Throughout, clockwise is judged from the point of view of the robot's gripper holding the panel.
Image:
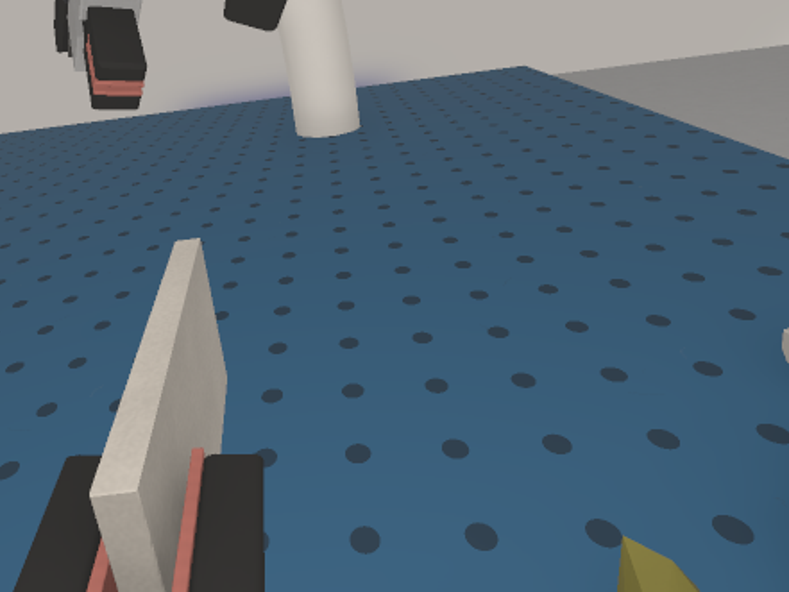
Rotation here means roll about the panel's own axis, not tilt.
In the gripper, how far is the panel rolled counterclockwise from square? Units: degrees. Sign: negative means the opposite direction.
8
